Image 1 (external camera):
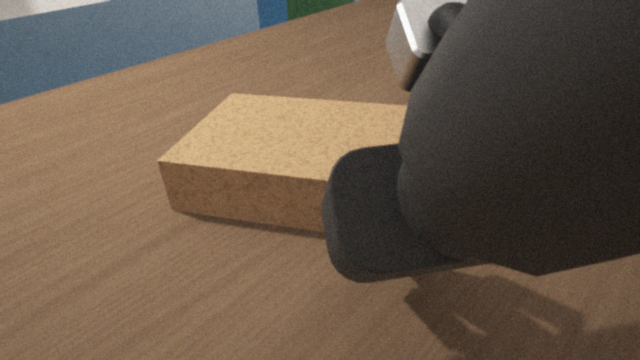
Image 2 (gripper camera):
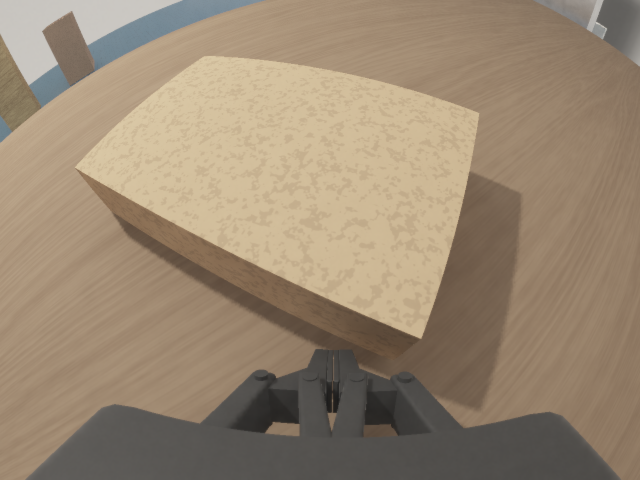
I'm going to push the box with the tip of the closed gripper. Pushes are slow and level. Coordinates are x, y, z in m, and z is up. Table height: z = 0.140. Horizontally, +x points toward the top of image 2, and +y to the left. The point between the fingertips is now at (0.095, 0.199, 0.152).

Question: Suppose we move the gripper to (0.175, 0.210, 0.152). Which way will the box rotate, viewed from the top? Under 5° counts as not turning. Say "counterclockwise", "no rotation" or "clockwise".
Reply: counterclockwise
